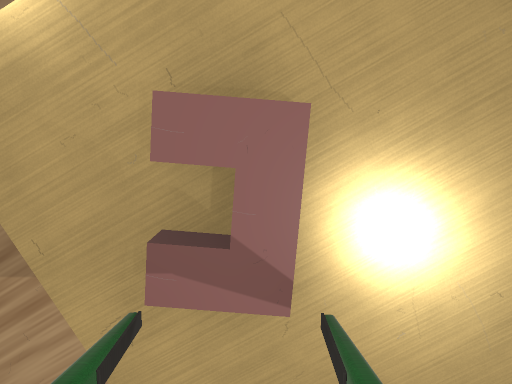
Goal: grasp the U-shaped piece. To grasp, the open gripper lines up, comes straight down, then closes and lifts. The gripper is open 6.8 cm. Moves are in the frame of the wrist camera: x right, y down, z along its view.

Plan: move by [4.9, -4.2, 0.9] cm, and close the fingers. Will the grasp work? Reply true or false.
false

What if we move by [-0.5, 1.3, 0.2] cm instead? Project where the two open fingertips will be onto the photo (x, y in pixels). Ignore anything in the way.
[130, 349] and [307, 351]

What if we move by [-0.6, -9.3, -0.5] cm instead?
[120, 68] and [306, 69]

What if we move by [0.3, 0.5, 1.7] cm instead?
[161, 314] and [319, 316]
